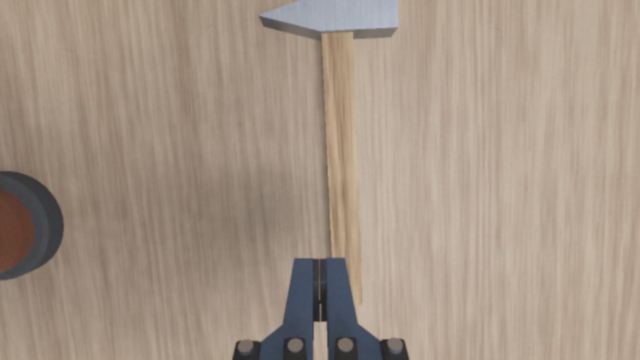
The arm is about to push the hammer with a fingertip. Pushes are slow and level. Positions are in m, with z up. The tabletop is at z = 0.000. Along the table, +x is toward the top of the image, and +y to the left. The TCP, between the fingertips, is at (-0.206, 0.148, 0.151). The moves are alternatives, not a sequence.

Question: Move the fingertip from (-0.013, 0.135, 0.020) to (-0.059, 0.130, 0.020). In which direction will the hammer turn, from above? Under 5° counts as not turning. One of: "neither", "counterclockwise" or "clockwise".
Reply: neither

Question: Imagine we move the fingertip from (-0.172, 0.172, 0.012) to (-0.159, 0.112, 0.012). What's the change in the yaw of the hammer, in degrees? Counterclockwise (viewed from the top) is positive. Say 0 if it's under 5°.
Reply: 22

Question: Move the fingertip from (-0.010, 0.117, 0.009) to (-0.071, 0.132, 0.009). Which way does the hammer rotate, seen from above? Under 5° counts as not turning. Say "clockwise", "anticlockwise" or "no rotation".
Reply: no rotation

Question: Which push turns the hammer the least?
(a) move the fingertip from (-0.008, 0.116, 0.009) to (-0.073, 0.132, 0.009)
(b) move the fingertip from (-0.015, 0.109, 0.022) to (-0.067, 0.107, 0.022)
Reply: (a)

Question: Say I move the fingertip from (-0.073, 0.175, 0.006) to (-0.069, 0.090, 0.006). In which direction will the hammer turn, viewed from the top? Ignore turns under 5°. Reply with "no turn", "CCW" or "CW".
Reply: CCW

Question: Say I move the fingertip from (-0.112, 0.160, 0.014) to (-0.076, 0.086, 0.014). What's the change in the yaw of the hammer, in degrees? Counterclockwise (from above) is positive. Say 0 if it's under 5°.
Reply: 70
